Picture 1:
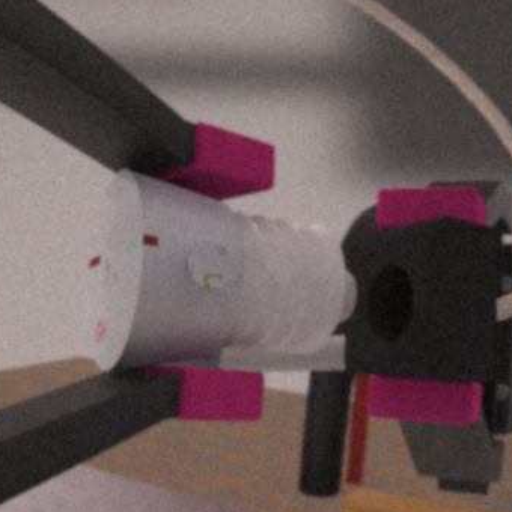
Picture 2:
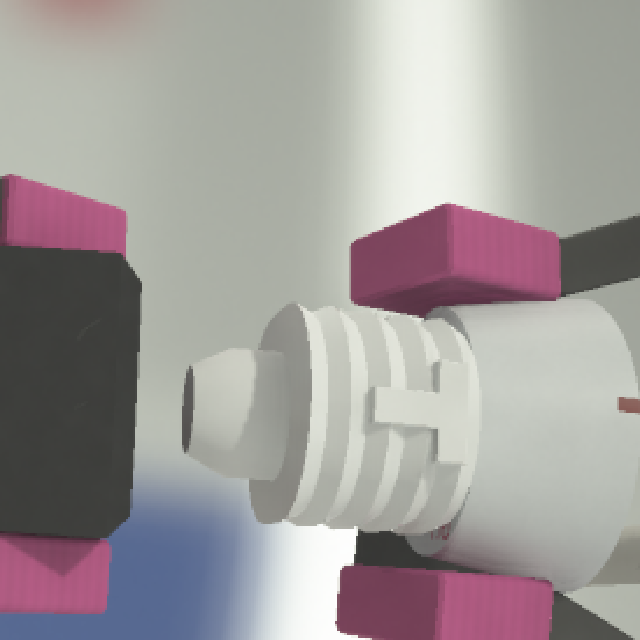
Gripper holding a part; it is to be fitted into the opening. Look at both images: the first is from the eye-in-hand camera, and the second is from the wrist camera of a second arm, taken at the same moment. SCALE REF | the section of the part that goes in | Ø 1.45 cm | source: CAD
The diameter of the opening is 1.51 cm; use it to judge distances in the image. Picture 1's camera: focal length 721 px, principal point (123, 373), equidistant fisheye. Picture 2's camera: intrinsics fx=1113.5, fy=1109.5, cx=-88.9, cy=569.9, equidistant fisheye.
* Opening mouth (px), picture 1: (389, 303)
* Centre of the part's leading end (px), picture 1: (342, 296)
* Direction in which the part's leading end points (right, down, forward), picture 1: [0.96, 0.06, 0.28]
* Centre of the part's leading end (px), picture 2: (187, 409)
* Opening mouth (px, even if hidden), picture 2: (124, 421)
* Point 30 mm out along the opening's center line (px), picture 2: (368, 441)
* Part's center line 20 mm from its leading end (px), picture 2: (358, 423)
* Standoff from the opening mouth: 6 mm
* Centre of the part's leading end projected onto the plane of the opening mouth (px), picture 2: (130, 405)
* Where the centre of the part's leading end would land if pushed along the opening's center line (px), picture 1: (368, 299)

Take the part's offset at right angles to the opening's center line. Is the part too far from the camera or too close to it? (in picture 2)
Too close to the camera, by 7 mm.

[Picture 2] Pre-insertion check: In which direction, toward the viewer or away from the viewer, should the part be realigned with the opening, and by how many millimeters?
Away from the viewer, 7 mm

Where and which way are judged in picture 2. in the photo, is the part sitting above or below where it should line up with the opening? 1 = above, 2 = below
1
